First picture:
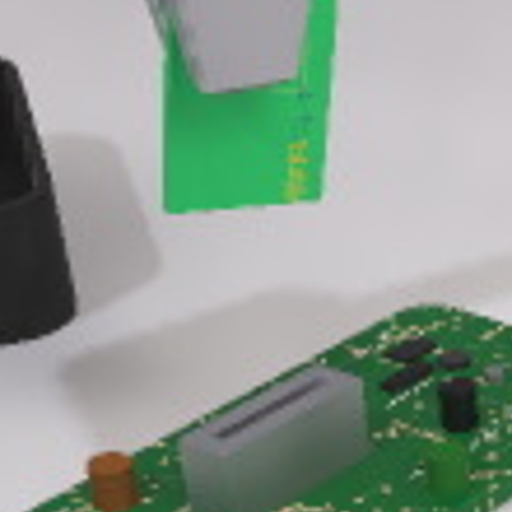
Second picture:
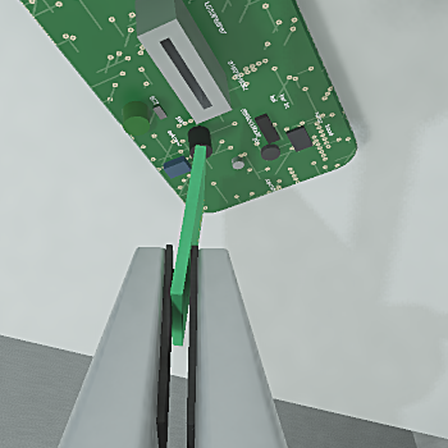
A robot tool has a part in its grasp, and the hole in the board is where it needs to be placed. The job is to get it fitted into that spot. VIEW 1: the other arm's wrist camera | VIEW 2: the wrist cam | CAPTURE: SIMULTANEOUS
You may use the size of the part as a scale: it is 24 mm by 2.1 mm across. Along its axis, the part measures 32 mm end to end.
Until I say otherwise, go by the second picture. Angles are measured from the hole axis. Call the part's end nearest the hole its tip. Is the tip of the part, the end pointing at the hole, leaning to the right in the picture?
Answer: Yes
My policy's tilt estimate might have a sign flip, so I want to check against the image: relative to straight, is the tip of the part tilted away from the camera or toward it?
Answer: The tip is tilted toward the camera.
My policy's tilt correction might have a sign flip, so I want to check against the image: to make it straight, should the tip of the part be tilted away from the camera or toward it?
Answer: The tip should be tilted away from the camera.
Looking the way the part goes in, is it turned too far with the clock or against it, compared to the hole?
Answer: With it
